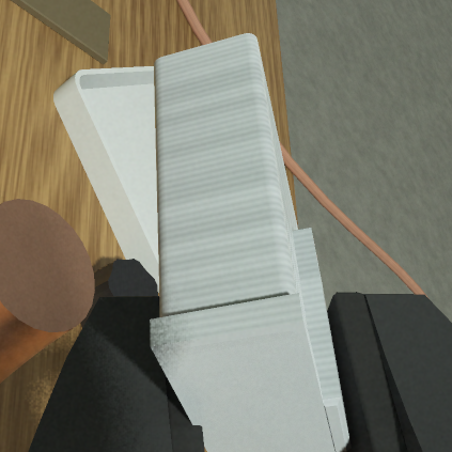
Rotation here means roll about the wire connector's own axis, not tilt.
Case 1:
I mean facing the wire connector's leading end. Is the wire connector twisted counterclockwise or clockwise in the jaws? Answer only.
Clockwise
